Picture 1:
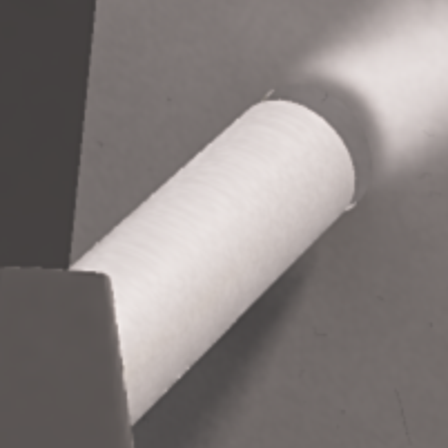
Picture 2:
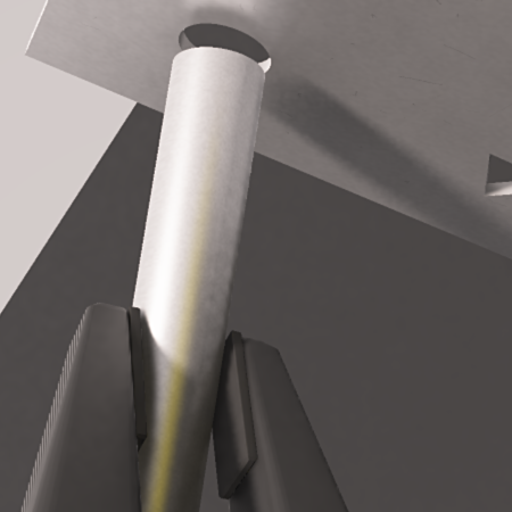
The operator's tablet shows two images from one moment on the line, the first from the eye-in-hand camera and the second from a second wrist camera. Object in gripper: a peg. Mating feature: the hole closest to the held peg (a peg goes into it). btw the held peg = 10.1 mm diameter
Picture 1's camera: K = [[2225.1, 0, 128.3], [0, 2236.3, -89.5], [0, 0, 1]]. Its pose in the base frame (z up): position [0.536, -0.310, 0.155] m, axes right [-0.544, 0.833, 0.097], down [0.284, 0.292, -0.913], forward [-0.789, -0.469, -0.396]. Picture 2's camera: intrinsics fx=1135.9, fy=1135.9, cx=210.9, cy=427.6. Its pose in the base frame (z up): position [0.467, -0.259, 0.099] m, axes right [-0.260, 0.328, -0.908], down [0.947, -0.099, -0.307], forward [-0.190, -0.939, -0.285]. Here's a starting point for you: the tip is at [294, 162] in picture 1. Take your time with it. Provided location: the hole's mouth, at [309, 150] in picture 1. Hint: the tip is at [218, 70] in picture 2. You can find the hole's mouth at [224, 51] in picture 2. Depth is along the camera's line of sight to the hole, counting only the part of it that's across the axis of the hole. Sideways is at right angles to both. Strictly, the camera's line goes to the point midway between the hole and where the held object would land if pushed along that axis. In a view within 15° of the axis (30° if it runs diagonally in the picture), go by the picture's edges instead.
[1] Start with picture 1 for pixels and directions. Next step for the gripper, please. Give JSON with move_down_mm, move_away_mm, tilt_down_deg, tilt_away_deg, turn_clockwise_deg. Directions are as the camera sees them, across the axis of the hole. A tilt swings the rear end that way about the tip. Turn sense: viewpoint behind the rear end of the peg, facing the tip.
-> {"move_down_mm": 0.0, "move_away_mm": 0.0, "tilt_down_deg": -4, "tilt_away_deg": -6, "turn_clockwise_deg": 0}

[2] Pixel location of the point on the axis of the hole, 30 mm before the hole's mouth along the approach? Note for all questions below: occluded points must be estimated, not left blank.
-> [81, 326]

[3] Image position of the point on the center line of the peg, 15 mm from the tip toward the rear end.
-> [182, 267]

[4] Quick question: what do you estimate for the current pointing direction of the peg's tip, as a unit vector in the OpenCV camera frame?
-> [0.56, -0.39, 0.73]

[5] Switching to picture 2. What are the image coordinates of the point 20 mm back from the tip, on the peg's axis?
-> [190, 247]

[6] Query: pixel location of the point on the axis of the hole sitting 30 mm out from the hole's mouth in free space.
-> [149, 308]

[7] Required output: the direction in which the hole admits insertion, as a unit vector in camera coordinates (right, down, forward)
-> [0.26, -0.95, 0.19]

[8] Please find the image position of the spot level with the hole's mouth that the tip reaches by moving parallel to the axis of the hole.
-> [224, 51]

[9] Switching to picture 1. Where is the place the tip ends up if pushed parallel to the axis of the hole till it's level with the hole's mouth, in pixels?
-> [309, 150]
